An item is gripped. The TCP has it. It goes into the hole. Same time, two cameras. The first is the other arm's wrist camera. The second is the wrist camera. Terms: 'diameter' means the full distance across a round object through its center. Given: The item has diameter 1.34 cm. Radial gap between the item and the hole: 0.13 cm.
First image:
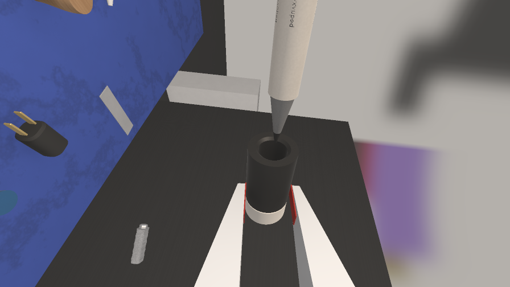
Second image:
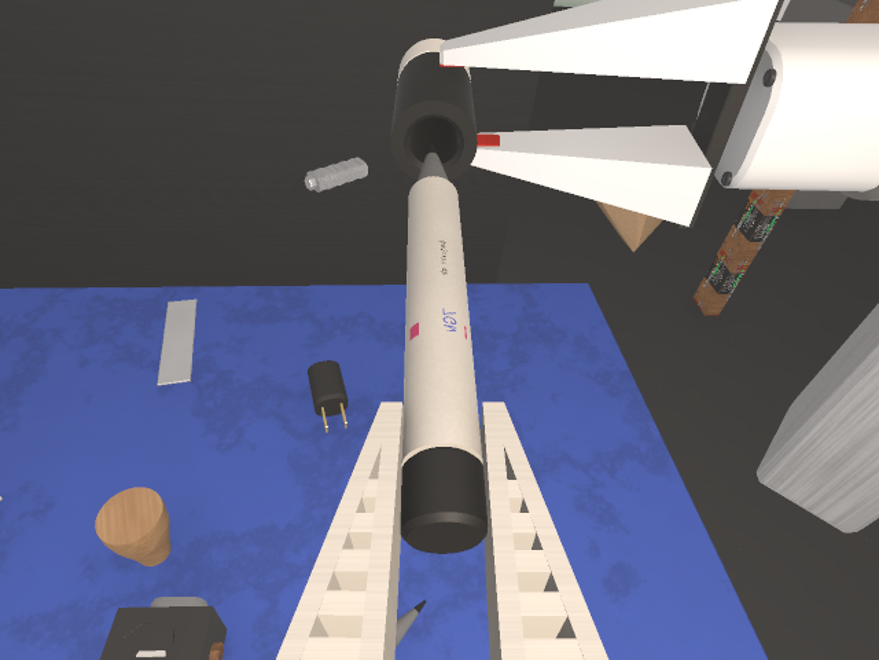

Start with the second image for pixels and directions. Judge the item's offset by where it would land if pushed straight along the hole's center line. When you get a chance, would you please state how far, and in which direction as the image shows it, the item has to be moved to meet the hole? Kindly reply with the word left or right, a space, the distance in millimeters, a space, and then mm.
right 0.7 mm
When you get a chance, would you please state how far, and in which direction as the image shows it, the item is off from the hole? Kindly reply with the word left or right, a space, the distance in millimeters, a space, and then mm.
left 0.7 mm
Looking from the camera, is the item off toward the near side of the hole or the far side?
Near side
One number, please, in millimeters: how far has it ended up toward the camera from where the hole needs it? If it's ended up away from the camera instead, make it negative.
+0.9 mm
